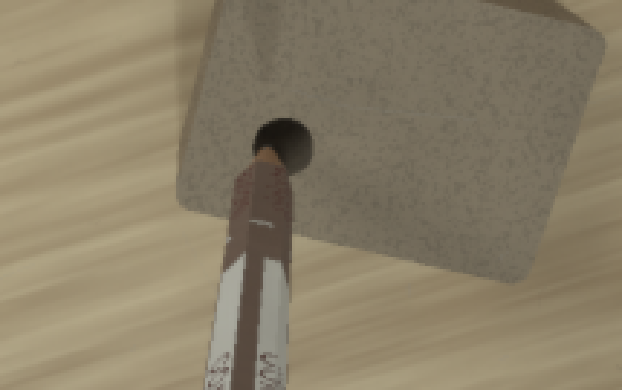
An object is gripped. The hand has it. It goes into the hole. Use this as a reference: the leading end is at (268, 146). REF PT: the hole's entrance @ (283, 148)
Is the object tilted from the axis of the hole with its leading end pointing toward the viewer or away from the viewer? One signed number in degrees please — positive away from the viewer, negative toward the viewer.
-2

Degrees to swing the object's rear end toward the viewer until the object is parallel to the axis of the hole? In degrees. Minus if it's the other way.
2

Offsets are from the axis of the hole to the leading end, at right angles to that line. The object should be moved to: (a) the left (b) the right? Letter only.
b

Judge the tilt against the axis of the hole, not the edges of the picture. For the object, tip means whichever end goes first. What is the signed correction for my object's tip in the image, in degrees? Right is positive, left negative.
-5°

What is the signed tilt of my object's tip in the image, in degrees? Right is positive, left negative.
5°

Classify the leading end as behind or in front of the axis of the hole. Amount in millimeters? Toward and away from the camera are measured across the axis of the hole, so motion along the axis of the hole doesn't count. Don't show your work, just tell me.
in front, 3.6 mm

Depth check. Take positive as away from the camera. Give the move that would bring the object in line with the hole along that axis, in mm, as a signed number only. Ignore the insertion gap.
+3.6
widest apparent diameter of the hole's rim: 62 px
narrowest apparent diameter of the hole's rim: 59 px
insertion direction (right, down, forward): [0.00, -0.26, 0.97]
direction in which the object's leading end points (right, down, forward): [0.08, -0.31, 0.95]
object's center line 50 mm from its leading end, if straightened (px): (285, 253)
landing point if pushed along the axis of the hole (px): (265, 132)
